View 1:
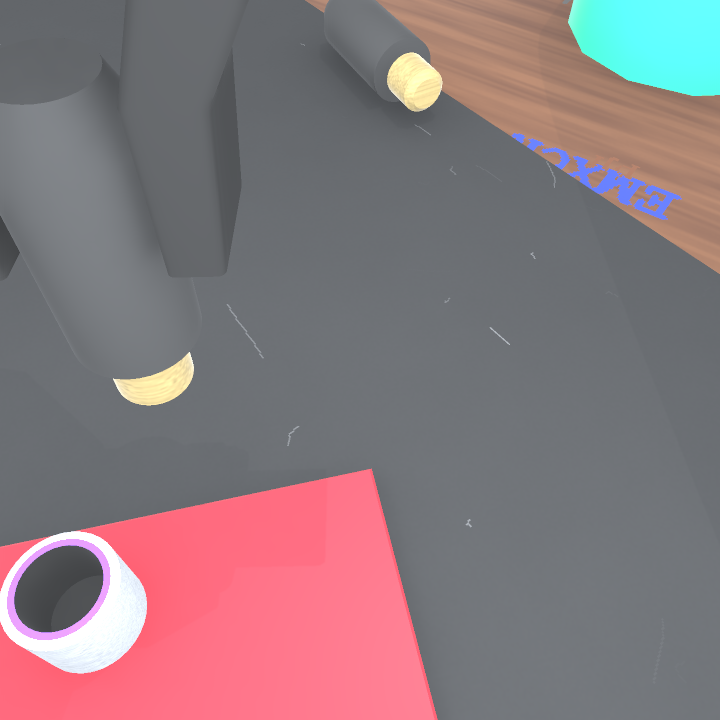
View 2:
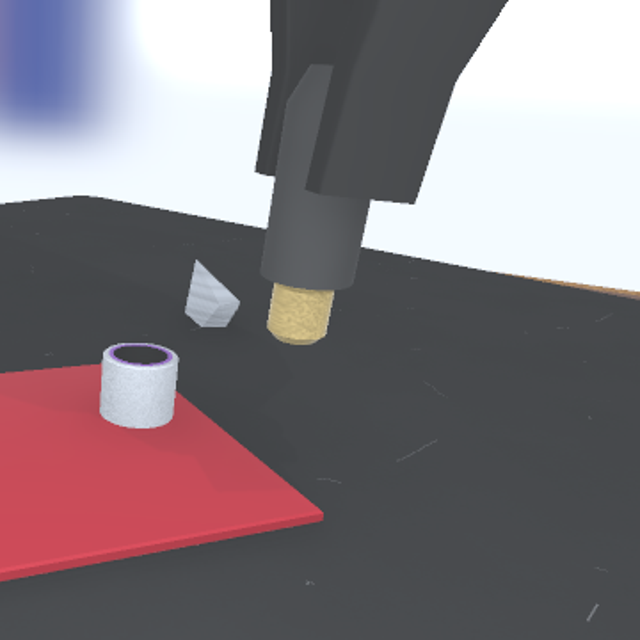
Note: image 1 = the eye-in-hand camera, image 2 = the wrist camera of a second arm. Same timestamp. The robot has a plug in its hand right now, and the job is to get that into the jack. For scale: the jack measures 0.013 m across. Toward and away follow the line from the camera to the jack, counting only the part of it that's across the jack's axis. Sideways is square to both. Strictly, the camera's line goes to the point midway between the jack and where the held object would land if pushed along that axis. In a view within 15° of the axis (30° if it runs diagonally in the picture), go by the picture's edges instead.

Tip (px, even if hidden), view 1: (157, 379)
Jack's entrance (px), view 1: (59, 587)
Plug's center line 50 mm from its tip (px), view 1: (56, 115)
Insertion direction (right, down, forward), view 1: [0.01, 0.60, 0.80]
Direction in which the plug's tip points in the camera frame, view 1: [-0.03, 0.60, 0.80]
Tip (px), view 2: (294, 337)
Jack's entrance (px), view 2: (140, 354)
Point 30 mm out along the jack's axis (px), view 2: (150, 225)
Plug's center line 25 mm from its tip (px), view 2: (315, 225)
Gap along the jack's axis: 7.7 mm
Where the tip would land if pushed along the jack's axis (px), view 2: (289, 369)
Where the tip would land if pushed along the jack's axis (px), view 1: (168, 404)

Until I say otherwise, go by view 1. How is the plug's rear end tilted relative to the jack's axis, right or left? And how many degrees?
Right, 2°

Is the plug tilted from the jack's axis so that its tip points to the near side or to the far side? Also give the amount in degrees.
Far side, 2°

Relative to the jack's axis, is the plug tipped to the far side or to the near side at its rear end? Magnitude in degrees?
Near side, 2°

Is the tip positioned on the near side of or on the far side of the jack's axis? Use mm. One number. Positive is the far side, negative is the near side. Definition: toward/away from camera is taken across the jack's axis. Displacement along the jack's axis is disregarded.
17.5
